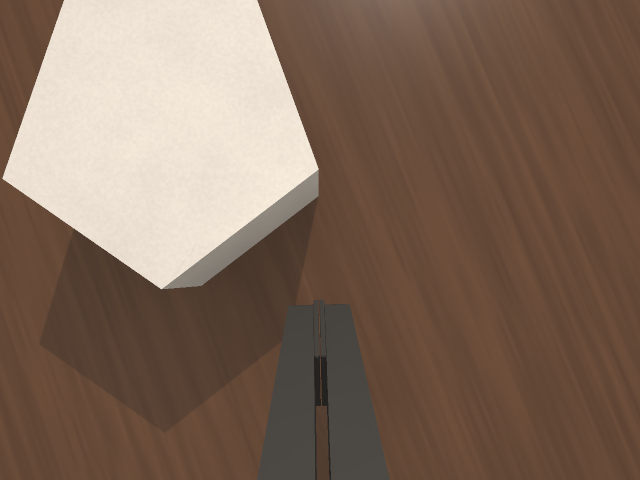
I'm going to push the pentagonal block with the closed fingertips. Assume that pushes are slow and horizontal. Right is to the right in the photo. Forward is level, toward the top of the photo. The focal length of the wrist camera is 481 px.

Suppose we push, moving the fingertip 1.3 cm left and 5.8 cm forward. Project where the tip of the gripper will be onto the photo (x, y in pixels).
(262, 61)

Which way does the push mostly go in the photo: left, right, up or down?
up

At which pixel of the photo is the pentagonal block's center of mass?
(182, 145)

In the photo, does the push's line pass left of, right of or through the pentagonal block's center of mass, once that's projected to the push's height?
Right of it

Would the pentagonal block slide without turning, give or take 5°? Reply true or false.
false

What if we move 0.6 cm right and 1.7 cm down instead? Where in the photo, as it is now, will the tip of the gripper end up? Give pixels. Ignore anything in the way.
(342, 318)

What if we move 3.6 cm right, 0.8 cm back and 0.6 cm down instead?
(480, 358)

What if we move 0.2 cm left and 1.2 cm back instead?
(309, 381)

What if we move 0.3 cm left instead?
(304, 325)
